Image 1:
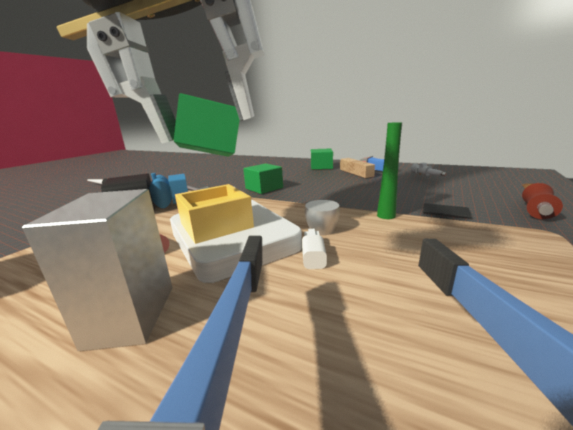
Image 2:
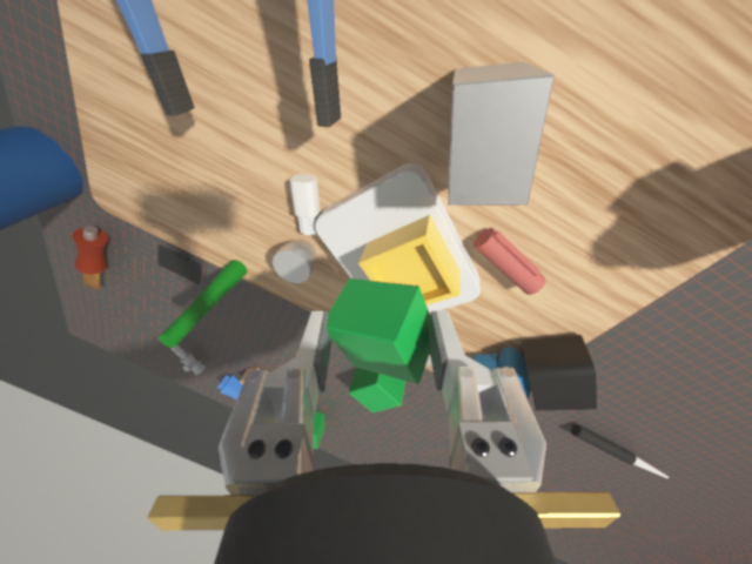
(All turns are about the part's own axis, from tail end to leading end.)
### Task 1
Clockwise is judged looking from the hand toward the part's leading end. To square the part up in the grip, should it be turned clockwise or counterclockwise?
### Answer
clockwise
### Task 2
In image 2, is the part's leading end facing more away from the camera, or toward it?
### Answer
away
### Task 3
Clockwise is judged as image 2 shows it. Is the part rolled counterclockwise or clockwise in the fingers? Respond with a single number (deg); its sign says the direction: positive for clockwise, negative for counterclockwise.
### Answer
-21
